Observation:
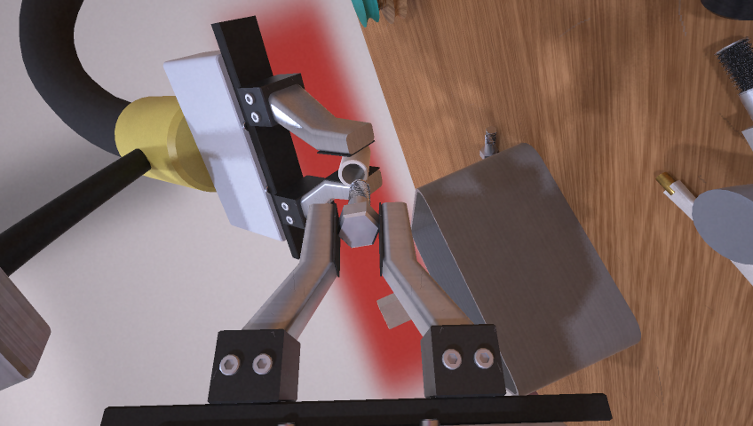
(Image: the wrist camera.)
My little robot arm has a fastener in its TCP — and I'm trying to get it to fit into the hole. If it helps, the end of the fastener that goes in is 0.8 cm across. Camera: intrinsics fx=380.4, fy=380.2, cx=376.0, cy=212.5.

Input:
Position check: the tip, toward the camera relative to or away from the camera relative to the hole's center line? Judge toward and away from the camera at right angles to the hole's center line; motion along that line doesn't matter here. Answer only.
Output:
Away
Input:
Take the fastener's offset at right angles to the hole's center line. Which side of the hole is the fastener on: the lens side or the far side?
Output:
the far side
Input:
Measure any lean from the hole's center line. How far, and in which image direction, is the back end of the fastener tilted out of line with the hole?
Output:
3° to the right
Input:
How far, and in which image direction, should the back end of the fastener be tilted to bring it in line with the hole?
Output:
3° to the left
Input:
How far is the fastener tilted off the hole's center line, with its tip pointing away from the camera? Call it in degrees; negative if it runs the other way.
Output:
1
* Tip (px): (359, 188)
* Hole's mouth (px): (353, 174)
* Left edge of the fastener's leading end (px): (349, 186)
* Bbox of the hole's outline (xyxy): [341, 163, 364, 184]
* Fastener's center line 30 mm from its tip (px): (358, 230)
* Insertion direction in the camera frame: [0.03, -0.50, 0.87]
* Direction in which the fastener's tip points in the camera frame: [-0.02, -0.50, 0.87]
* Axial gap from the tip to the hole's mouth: 8.8 mm
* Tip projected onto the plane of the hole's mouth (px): (361, 178)
